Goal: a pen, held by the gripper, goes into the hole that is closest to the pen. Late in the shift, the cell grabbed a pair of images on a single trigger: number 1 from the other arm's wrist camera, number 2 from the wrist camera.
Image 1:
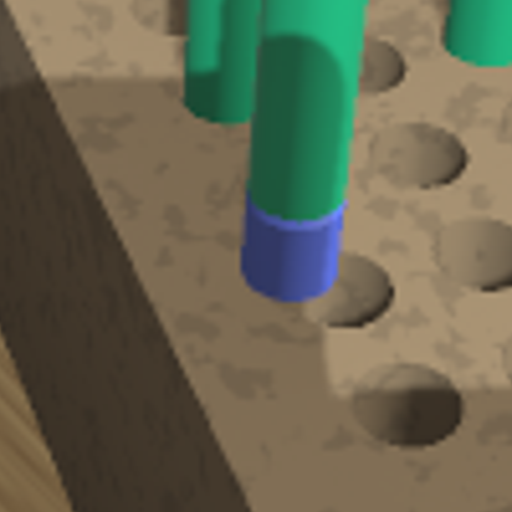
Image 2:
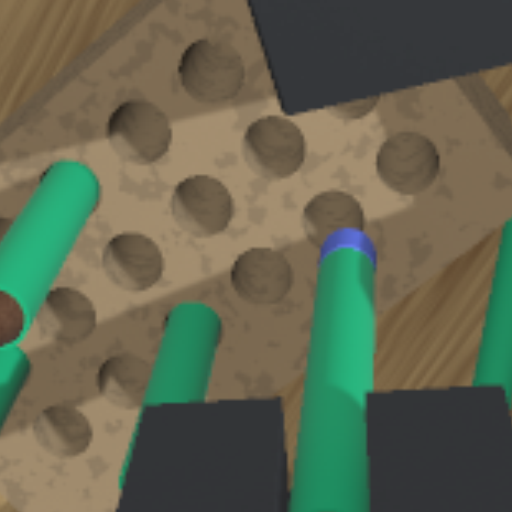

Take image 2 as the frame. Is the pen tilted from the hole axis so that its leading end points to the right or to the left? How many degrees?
1° right
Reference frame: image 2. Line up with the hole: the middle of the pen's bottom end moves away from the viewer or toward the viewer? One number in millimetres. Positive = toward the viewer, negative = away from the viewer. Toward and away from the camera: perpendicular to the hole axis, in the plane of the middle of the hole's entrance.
4.2
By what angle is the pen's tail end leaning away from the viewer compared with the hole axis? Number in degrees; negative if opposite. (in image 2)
0
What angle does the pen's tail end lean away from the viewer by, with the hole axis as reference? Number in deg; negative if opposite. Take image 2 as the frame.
0
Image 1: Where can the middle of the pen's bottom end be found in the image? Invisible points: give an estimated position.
(287, 276)
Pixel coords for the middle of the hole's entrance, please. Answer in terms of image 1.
(340, 289)
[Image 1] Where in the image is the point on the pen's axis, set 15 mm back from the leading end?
(300, 143)
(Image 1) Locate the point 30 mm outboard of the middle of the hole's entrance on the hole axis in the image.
(370, 18)
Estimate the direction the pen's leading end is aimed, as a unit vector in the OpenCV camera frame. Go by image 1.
[-0.08, 0.80, 0.59]
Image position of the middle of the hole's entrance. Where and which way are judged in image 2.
(333, 221)
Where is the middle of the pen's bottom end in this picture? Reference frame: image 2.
(348, 253)
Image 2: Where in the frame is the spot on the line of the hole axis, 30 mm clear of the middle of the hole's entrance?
(330, 288)
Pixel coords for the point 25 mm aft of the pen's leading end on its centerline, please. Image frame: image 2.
(344, 311)
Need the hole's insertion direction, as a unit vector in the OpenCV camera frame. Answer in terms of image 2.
[0.02, -0.48, 0.88]
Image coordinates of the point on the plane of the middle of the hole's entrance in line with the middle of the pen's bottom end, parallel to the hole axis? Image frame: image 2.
(348, 248)
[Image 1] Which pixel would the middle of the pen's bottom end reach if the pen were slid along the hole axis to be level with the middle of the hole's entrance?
(286, 294)
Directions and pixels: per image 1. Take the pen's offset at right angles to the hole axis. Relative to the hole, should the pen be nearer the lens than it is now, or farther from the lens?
Farther
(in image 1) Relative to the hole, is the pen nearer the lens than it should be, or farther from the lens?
Nearer
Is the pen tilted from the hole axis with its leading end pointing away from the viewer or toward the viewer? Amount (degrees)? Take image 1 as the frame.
1° toward
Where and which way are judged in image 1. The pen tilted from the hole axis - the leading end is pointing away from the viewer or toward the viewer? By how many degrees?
1° toward
